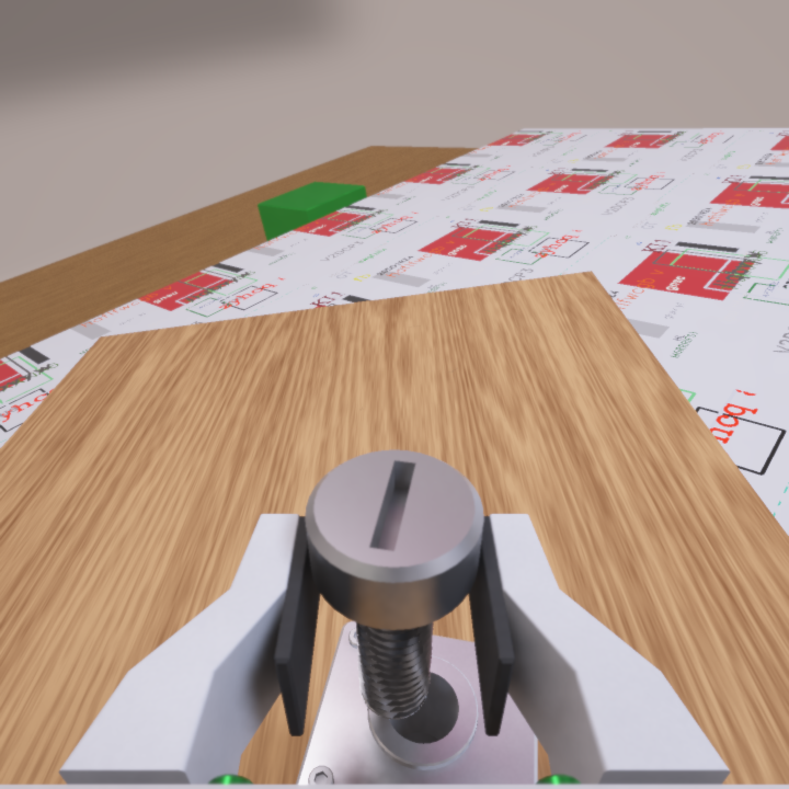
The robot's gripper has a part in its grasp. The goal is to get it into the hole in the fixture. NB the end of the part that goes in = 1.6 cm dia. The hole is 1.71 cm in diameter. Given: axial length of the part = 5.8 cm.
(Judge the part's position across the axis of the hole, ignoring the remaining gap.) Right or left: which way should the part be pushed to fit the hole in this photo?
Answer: It should be pushed to the right.
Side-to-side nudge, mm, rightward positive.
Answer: 6.6 mm
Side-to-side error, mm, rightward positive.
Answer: -6.6 mm
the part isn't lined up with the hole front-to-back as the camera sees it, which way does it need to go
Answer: back, away from the camera
